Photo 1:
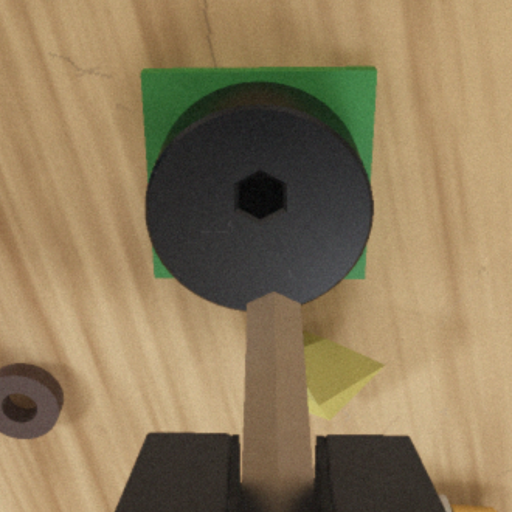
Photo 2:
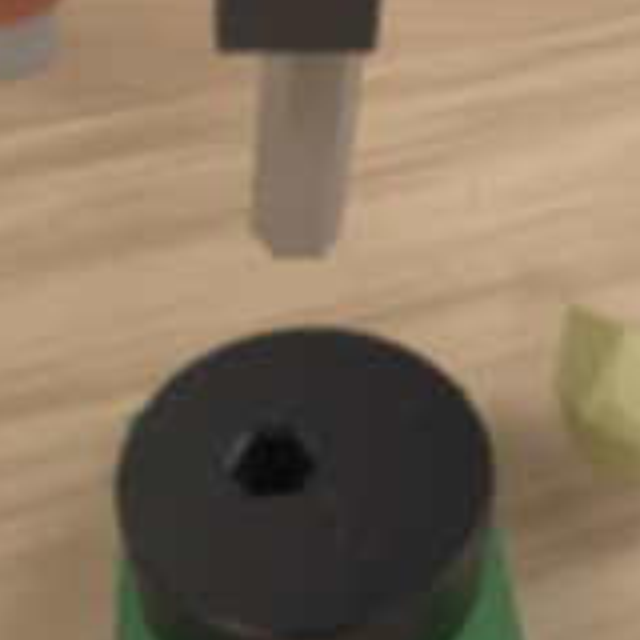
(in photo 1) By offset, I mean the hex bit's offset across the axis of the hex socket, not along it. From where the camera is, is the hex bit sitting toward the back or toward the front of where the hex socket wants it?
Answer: back

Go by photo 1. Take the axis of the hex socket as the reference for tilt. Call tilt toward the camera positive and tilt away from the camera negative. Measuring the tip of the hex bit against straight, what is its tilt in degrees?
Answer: +7°

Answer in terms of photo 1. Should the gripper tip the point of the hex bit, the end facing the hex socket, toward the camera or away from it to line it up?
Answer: Away from it

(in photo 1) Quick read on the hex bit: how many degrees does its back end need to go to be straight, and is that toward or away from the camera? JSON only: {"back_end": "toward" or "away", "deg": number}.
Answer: {"back_end": "toward", "deg": 7}

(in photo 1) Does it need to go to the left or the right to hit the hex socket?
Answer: left

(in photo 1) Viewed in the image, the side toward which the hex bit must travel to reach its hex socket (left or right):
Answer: Left
